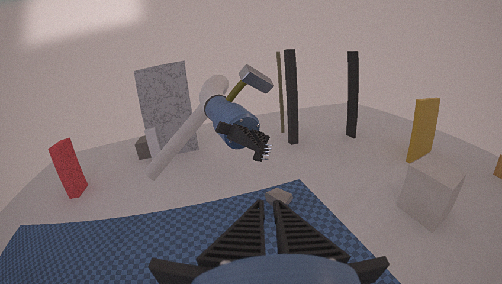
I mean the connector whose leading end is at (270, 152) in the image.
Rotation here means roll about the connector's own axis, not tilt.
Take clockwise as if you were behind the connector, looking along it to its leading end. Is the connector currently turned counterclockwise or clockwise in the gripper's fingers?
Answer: counterclockwise
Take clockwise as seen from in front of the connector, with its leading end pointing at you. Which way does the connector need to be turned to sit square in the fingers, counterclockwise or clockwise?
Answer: counterclockwise
